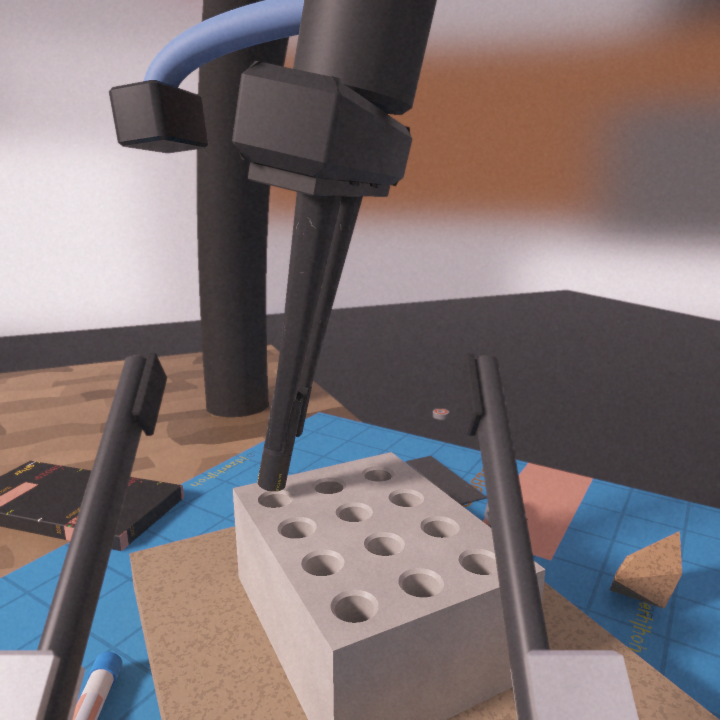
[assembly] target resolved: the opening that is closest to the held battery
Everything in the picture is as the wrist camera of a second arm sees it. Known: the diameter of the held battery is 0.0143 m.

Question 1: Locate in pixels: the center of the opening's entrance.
[275, 498]

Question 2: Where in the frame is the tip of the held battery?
[271, 484]

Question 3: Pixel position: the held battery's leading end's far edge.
[271, 476]

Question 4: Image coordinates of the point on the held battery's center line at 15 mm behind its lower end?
[276, 458]

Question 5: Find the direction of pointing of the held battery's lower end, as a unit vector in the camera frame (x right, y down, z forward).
[-0.22, 0.92, 0.31]

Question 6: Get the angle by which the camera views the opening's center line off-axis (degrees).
61°

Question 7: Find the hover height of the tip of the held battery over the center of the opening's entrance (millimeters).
6.7 mm

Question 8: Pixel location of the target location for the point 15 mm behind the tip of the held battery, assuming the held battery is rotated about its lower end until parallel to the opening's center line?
[270, 456]

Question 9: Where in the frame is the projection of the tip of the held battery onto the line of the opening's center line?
[275, 486]

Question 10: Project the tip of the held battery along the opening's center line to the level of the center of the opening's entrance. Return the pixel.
[271, 496]

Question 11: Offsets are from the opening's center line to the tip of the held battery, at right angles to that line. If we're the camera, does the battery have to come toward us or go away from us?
toward us

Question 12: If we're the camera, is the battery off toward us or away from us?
away from us

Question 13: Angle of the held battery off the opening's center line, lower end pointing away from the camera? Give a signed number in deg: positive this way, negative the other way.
+5
